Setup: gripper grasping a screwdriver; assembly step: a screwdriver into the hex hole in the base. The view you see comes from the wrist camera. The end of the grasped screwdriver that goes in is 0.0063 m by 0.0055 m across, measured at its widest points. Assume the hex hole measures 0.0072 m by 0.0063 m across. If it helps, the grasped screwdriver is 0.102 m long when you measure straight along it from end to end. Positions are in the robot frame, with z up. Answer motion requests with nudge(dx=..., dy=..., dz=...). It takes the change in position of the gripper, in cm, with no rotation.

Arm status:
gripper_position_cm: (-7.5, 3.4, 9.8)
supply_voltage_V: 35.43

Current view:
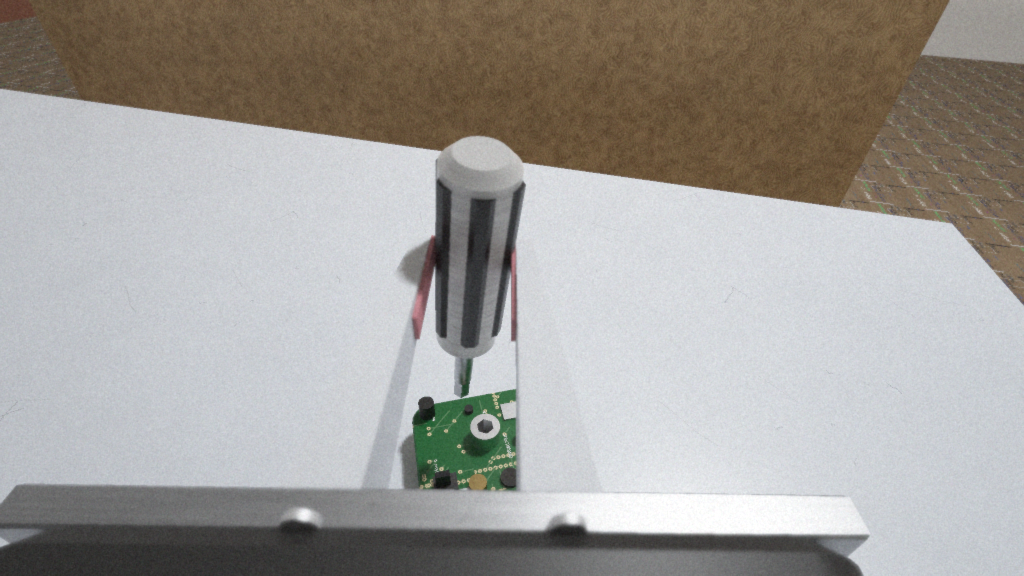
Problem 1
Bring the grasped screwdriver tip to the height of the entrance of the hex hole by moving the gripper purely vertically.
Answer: nudge(dx=0.0, dy=0.0, dz=-2.6)
